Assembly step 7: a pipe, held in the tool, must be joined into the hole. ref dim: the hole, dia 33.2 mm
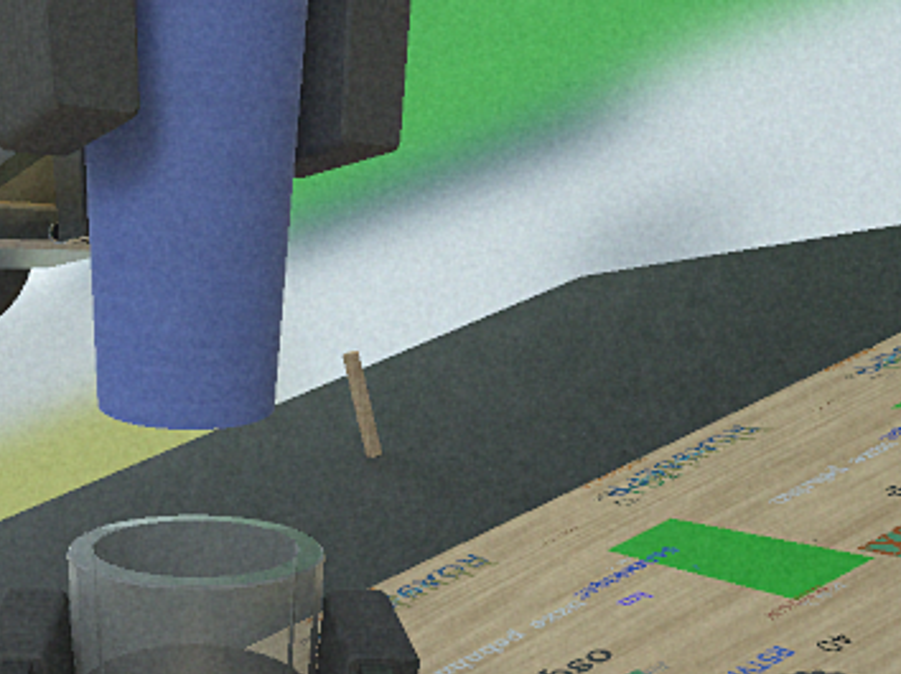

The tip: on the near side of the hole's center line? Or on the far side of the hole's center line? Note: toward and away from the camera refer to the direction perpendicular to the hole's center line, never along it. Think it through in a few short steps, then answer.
Tip at (186, 403), hole at (195, 544)
Gap along the axis ≈ 21.5 mm
Pushed straight in, it lands at (186, 533)
Its miss has a component of 11.4 px to the far side
Scale that way ≈ 1.6 px/mm
Offset = 11.4 / 1.6 = 7.1 mm
Answer: far side
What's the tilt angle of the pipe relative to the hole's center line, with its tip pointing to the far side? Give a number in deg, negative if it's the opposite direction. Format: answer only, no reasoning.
10
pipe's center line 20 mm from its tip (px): (188, 265)
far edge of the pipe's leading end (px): (187, 382)
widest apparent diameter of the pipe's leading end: 177 px
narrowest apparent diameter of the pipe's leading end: 47 px
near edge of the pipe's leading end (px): (185, 429)
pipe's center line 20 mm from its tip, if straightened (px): (186, 265)
